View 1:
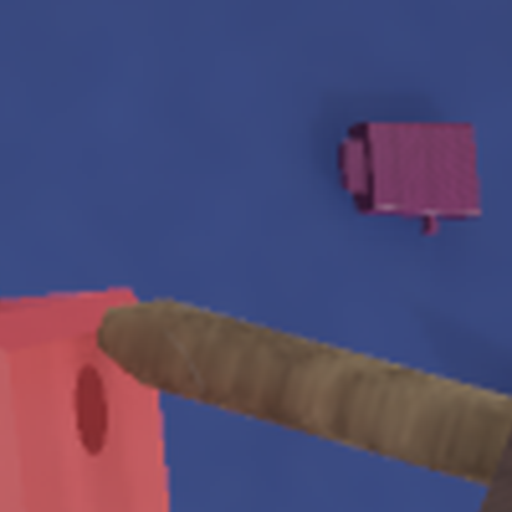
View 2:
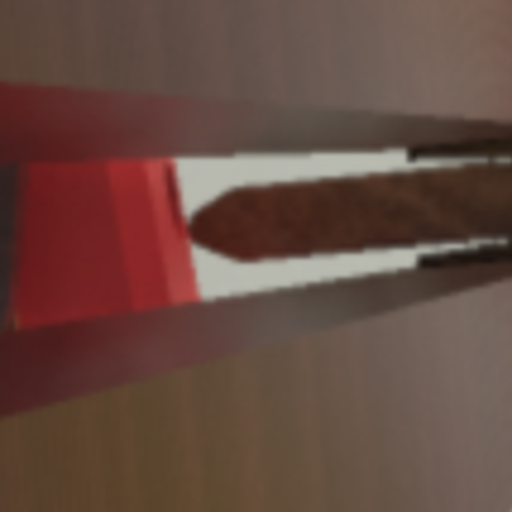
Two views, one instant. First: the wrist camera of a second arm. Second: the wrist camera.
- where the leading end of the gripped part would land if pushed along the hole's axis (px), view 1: (95, 328)
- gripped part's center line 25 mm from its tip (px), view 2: (478, 202)
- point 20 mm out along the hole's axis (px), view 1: (362, 391)
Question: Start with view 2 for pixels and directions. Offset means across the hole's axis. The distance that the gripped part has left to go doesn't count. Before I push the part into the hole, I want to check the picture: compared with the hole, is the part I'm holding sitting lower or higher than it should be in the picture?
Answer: lower
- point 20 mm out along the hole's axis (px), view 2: (420, 159)
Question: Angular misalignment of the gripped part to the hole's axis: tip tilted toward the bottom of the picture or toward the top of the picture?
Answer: up
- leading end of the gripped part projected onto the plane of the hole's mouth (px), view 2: (188, 230)
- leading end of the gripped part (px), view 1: (103, 327)
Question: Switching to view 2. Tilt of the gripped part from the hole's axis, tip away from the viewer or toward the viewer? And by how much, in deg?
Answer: away, 20 degrees
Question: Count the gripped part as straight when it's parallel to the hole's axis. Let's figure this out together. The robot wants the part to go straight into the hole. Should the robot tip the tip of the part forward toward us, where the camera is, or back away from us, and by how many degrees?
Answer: Forward toward us, 20 degrees.
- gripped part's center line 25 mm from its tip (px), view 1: (434, 422)
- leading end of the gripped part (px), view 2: (196, 229)
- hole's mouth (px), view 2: (174, 201)
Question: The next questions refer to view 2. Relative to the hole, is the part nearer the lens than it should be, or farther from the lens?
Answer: Farther
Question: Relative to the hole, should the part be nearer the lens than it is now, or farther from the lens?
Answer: Nearer
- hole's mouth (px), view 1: (91, 409)
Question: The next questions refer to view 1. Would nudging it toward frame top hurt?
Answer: Yes
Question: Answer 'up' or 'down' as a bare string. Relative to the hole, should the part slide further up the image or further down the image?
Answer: down
